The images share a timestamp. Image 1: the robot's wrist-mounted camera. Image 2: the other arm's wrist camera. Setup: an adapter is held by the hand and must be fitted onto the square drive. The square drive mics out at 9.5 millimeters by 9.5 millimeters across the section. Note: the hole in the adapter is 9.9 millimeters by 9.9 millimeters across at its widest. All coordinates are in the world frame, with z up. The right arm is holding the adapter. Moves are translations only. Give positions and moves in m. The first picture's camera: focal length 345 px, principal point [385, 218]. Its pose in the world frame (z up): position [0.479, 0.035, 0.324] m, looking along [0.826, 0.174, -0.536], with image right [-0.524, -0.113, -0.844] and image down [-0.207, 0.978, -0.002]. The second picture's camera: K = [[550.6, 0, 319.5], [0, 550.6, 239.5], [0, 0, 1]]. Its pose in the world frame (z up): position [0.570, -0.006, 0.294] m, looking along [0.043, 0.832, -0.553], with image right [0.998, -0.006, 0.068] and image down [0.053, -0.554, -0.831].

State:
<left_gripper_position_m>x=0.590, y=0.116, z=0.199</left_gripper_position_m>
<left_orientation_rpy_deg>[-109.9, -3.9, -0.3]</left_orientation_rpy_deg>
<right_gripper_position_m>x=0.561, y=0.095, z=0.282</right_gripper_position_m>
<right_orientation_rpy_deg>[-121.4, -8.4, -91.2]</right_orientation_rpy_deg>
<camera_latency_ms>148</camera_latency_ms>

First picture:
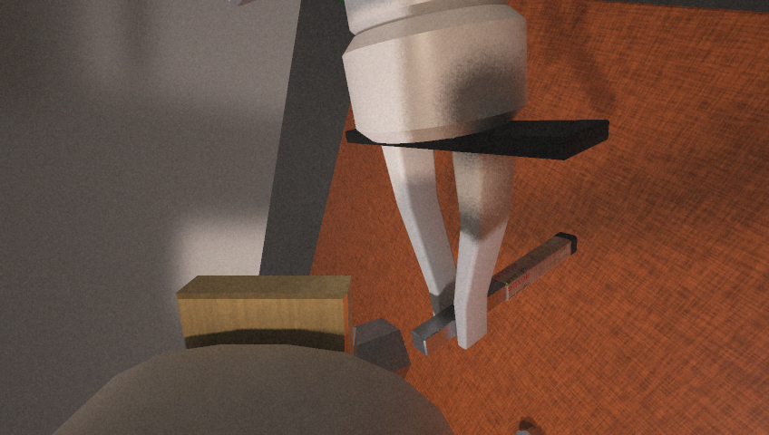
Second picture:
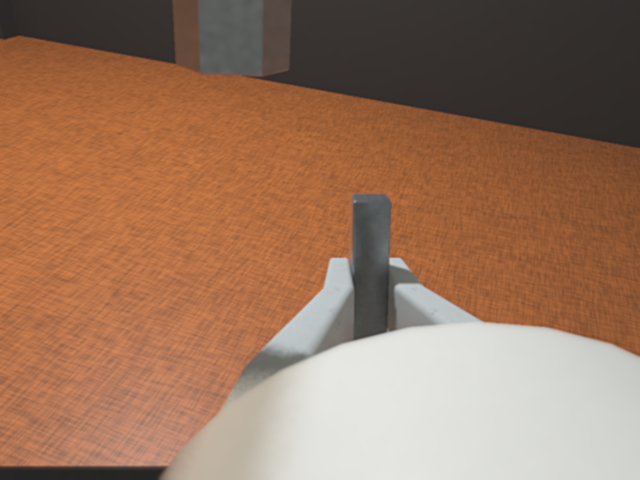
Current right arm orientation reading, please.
[-121.4, -8.4, -91.2]
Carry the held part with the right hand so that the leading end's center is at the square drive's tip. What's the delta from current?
x=0.031, y=0.023, z=-0.037
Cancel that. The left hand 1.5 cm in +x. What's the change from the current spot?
x=0.015, y=0.000, z=0.000
